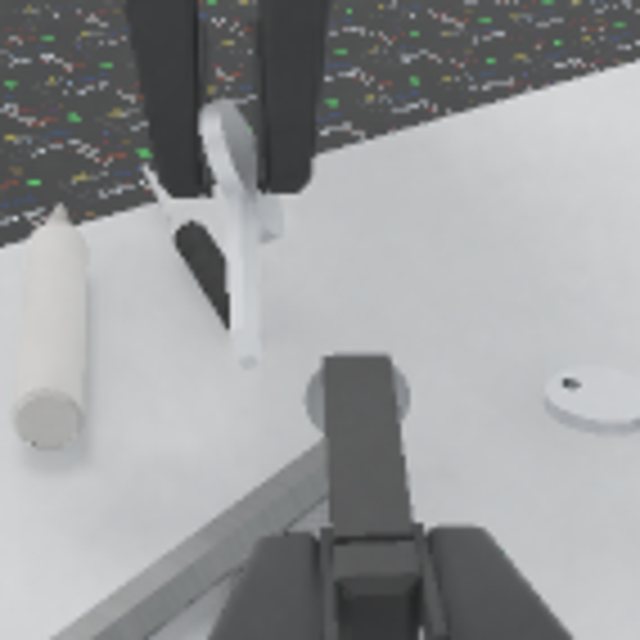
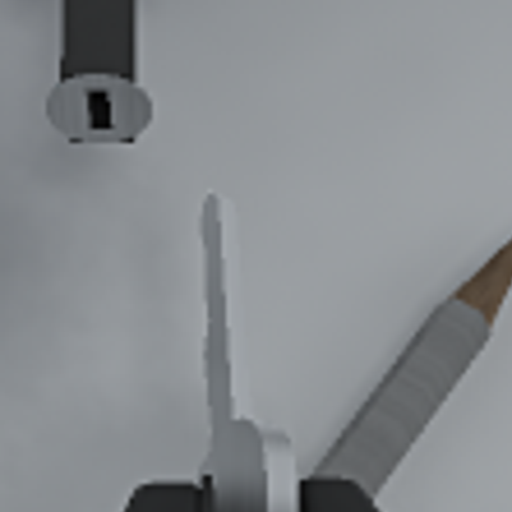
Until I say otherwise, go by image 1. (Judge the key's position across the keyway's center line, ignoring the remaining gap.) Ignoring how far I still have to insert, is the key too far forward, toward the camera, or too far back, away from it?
It's too far back.

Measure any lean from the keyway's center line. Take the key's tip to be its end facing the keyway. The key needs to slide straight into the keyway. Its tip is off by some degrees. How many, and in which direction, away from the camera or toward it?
10 degrees, away from the camera.

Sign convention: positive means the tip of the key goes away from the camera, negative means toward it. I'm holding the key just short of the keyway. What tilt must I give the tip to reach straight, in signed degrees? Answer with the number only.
-10

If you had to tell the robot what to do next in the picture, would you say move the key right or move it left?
I'd say move it right.

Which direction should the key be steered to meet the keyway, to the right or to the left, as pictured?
It should be steered to the right.

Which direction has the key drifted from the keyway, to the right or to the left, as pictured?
It has drifted to the left.
